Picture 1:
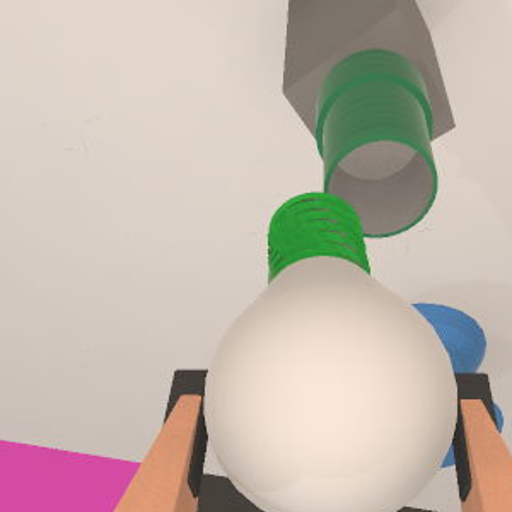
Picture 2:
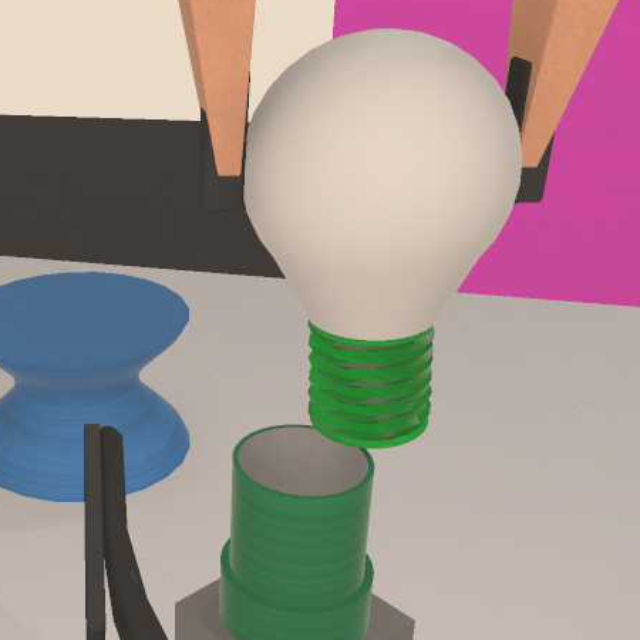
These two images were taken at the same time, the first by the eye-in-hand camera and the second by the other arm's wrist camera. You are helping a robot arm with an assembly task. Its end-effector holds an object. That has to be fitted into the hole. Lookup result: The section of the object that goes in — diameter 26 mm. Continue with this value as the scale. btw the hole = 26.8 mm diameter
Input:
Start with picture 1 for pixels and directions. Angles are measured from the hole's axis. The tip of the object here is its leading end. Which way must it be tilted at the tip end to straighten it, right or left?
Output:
right
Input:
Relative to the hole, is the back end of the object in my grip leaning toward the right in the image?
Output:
Yes
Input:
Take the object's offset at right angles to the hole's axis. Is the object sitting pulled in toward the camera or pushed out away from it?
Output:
Pushed out away from the camera, 9.2 mm.
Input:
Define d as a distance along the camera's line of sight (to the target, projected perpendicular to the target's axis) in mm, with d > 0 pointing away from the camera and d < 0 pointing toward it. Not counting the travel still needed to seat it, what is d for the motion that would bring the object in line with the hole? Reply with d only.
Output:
-9.2
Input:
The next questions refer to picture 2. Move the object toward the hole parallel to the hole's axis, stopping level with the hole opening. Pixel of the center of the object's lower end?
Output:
(366,429)
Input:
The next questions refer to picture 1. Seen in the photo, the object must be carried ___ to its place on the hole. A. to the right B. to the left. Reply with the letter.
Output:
A
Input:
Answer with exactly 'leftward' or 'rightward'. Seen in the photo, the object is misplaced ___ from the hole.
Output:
leftward
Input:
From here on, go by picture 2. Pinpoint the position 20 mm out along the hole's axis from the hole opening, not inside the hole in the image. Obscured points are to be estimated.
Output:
(307,375)
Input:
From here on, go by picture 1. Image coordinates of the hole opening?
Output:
(380,191)
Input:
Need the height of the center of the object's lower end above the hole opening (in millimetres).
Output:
2.5
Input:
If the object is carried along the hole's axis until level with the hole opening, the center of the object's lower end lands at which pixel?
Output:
(314,226)
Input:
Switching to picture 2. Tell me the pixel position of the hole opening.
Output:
(302,459)
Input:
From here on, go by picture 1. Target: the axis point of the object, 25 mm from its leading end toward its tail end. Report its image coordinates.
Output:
(320,296)
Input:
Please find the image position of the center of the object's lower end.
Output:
(314,232)
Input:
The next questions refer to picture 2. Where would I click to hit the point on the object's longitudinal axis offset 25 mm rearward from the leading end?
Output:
(371,317)
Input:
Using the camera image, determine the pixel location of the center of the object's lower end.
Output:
(367,419)
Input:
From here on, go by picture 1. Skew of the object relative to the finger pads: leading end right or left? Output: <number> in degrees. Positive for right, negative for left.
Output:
-5
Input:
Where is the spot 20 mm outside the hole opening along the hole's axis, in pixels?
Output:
(386,241)
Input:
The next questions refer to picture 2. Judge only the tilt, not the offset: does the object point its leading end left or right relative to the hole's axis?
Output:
right
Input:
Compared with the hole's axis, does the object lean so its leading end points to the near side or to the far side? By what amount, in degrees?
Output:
2° to the far side
